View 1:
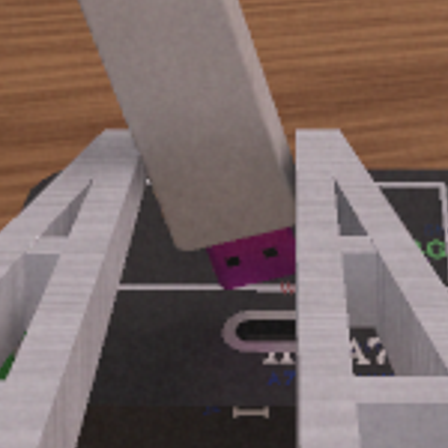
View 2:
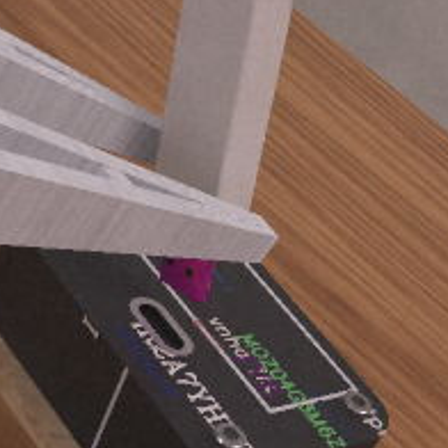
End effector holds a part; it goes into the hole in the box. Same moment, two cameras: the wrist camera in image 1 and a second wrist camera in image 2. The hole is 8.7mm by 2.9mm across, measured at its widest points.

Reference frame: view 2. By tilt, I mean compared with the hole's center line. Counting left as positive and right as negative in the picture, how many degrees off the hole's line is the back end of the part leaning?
12°
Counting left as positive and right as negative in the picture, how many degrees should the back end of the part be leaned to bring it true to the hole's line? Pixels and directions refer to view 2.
-12°
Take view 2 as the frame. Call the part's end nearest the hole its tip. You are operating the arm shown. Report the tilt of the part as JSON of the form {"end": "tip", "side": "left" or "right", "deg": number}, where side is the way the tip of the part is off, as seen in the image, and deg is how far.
{"end": "tip", "side": "right", "deg": 12}
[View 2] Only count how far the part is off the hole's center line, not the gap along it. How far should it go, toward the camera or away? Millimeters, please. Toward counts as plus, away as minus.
+3.6 mm
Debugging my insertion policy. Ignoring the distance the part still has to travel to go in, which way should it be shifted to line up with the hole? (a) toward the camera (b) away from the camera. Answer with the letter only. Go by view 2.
a
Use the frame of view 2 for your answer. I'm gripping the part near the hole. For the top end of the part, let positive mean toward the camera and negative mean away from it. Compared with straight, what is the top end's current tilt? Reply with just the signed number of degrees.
-12
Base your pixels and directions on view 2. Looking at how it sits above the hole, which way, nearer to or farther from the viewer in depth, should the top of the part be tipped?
Toward the viewer
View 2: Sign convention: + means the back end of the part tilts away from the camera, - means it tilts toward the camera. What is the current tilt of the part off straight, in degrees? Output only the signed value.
+12
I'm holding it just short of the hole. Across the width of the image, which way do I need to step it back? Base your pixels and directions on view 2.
To the left.
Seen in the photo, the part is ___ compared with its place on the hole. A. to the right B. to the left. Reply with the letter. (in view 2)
A
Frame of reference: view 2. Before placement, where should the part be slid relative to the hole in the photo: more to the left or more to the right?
It should be slid more to the left.
